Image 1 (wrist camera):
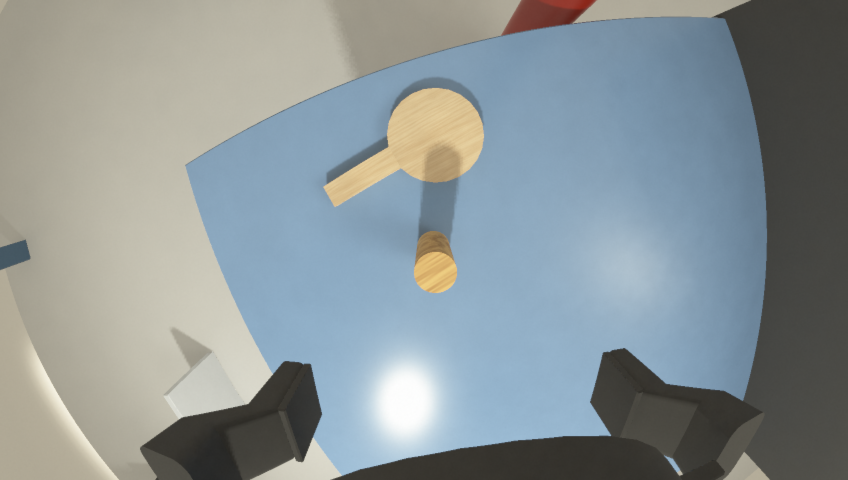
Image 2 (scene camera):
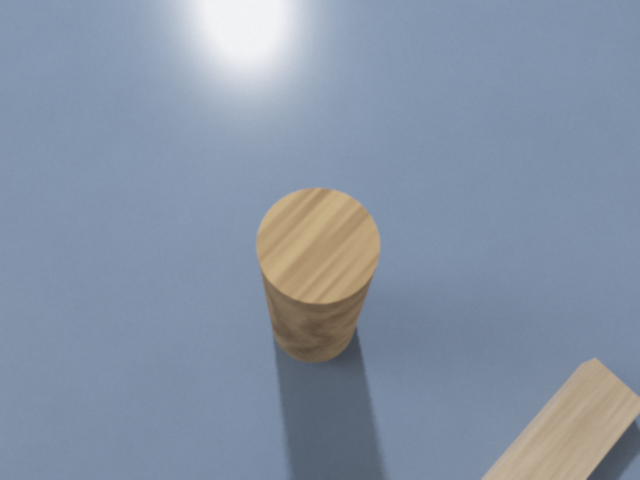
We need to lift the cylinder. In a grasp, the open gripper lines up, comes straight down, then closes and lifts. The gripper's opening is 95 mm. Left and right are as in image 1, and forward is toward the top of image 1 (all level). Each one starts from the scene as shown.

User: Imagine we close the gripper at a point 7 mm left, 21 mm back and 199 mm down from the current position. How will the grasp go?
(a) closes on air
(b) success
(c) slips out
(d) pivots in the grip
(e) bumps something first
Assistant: b

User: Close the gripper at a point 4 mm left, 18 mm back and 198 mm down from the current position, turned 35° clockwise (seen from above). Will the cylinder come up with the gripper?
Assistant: Yes.

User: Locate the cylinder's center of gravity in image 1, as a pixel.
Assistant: (434, 258)

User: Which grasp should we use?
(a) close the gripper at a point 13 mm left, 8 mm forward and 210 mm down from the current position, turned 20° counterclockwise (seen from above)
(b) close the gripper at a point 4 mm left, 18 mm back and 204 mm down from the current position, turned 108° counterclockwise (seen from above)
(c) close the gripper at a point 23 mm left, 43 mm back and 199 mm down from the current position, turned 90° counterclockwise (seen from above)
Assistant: (b)

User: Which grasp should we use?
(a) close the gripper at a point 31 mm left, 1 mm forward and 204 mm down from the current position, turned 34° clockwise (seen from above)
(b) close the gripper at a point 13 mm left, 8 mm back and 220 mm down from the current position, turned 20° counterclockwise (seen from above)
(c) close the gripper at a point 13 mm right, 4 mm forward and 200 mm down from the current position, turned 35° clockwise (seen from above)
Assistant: (b)

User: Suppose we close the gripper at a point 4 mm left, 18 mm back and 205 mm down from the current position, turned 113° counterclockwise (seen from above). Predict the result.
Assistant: It's held firmly, and lifts cleanly.

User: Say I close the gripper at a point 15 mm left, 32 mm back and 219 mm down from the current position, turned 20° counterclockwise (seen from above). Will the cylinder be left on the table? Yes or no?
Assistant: No
